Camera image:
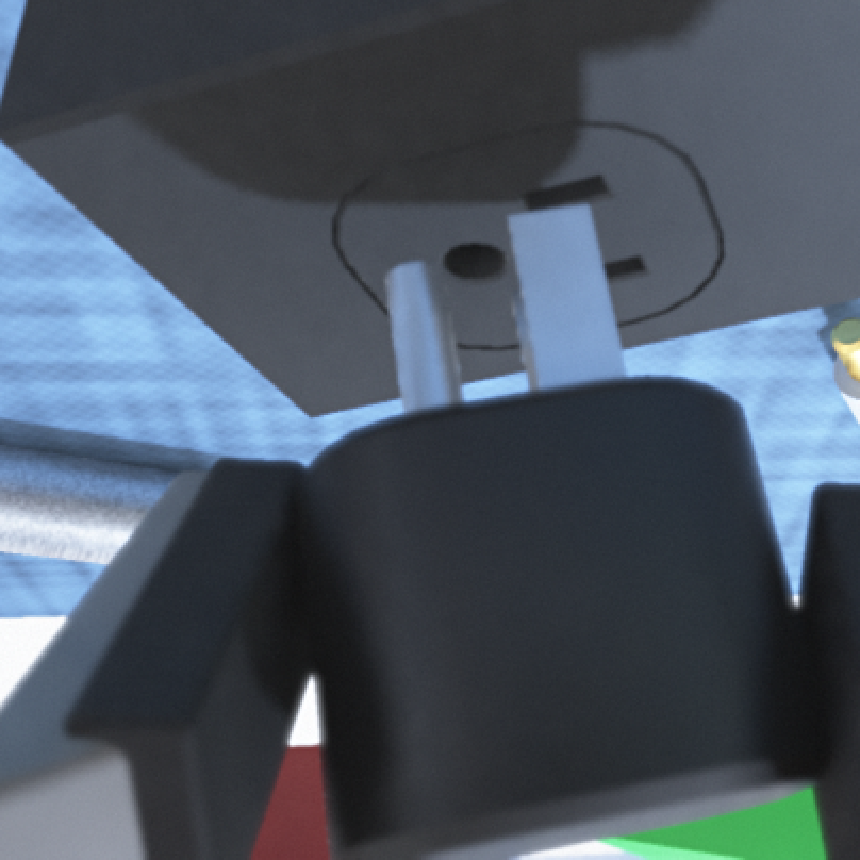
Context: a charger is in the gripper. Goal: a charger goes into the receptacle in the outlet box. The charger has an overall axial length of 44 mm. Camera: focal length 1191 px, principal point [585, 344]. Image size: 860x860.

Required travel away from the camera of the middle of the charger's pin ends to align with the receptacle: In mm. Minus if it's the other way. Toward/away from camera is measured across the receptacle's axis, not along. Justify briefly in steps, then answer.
Leading end at [485, 260], receptacle at [533, 250]
Gap along the axis ≈ 8.1 mm
Pushed straight in, it lands at [483, 183]
Its miss has a component of 68.1 px closer to the camera
Scale that way ≈ 6.93 px/mm
Offset = 68.1 / 6.93 = 9.8 mm
Final answer: 9.8
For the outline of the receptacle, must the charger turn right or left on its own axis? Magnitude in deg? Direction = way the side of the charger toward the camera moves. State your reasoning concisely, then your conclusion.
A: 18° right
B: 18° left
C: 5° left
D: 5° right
Across its leading end, its midline runs from [385, 275] to [583, 246]
Matched to the receptacle, that would run from [394, 290] to [579, 231]
So it's rolled about 18° right
Final answer: B
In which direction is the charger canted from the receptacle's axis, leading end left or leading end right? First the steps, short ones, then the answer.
Leading end at [485, 260]
30 mm back along its center line: [549, 622]
If it were straight, that would be at [495, 614]
The difference has a component of 54.0 px right
At about 14.27 px/mm, that's 54.0 / 14.27 = 3.8 mm
Its rear end leans asin(3.8 / 30) = 7° that way, so its leading end points left
Final answer: Left
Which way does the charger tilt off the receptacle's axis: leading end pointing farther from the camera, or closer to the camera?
Closer
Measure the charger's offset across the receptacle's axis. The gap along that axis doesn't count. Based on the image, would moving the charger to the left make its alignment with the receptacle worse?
Yes
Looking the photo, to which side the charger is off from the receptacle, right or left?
Left
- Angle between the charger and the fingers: 41°
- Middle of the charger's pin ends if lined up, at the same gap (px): [537, 323]
